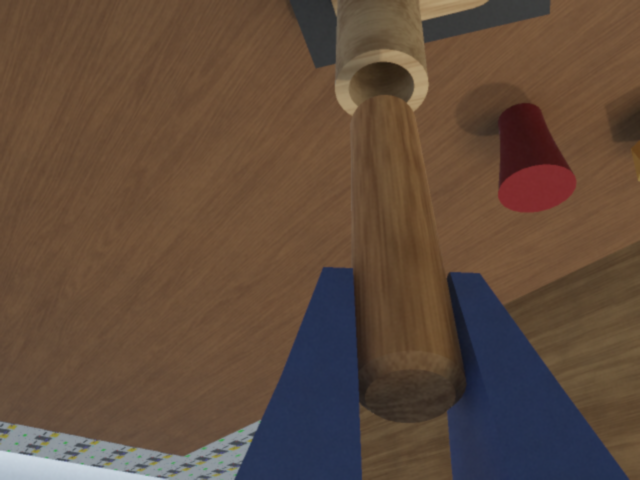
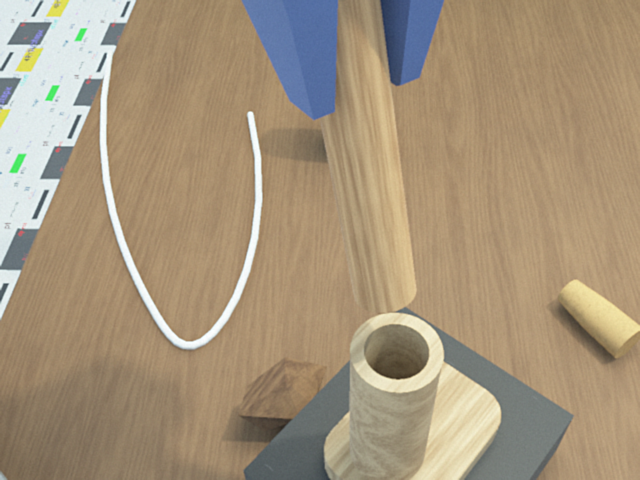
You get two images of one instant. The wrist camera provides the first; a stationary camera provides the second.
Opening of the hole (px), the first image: [381, 88]
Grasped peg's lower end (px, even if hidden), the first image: [382, 122]
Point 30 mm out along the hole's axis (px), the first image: [384, 159]
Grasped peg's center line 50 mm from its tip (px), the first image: [393, 231]
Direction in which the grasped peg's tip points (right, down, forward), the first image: [0.04, -0.63, 0.77]
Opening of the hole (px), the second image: [396, 351]
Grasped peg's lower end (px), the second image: [385, 297]
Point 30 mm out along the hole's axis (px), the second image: [402, 293]
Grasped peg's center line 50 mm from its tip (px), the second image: [362, 148]
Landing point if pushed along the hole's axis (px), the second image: [383, 337]
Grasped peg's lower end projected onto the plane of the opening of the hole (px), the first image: [380, 72]
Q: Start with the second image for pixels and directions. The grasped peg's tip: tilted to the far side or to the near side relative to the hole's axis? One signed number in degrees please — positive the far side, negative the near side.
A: -12
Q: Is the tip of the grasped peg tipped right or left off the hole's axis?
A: Right
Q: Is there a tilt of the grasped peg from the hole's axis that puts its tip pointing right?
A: Yes
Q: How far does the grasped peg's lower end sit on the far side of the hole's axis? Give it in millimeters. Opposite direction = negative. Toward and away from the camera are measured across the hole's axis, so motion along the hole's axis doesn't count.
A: 4.4
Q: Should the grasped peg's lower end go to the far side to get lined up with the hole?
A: No
